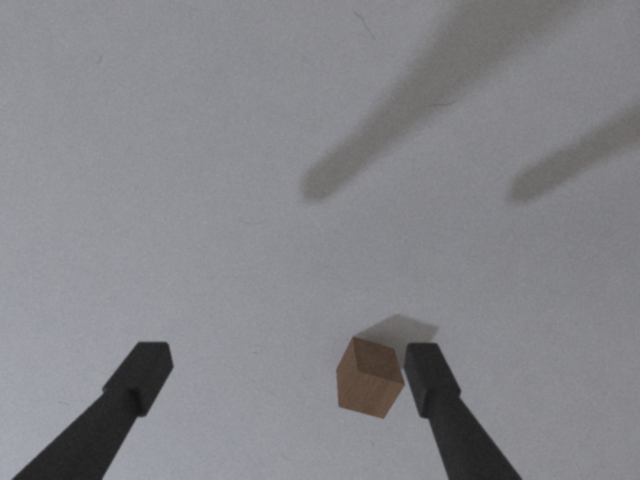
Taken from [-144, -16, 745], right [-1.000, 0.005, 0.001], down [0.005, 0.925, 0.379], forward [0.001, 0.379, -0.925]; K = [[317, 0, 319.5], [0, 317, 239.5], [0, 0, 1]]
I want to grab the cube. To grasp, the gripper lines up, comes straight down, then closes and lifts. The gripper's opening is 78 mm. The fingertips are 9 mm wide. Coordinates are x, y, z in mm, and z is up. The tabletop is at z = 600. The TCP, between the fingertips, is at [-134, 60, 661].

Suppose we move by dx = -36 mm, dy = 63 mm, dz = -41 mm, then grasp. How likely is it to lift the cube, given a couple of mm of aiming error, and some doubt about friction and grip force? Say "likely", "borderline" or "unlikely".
likely

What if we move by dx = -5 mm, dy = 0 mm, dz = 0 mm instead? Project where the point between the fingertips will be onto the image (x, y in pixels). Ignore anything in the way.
[302, 355]

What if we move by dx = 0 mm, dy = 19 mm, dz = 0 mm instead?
[290, 397]
